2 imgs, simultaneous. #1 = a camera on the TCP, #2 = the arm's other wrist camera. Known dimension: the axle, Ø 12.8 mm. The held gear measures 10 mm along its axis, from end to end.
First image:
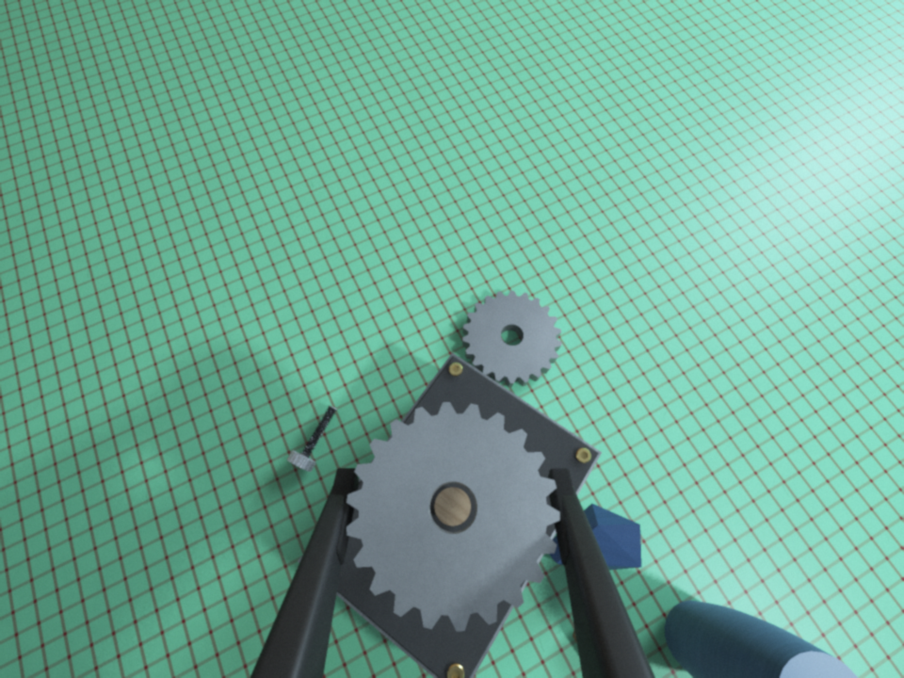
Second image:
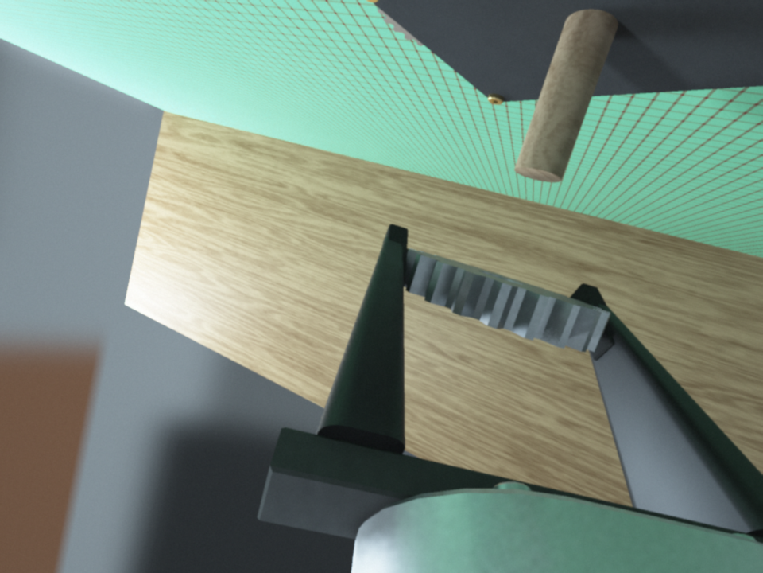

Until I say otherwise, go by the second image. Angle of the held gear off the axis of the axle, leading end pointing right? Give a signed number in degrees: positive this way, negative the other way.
0
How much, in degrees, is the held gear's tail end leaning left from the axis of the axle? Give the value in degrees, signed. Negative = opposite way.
0
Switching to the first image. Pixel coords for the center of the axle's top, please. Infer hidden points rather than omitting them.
[452, 506]
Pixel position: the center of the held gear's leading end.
[452, 507]
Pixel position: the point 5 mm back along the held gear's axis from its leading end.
[452, 507]
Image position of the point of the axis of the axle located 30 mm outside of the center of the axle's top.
[452, 506]
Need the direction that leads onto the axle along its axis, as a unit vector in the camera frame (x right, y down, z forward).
[0.00, 0.35, 0.94]
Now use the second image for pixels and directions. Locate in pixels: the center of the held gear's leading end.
[500, 277]
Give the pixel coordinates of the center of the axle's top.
[537, 175]
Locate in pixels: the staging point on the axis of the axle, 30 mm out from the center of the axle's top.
[500, 277]
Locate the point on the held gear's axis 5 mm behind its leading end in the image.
[494, 293]
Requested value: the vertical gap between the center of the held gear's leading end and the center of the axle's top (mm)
30
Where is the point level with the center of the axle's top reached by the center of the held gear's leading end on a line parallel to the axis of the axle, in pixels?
[537, 175]
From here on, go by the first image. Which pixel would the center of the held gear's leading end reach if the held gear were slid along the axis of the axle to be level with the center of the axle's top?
[452, 506]
